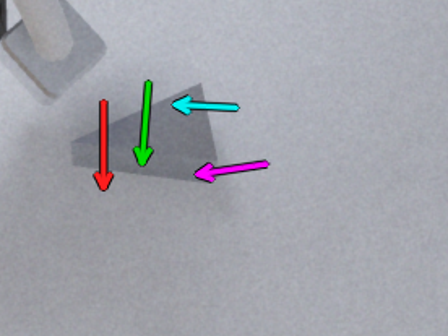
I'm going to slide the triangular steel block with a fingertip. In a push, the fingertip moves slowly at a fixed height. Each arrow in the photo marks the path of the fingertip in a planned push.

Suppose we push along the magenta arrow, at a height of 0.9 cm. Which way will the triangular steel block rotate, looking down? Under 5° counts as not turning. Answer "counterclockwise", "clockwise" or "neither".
clockwise
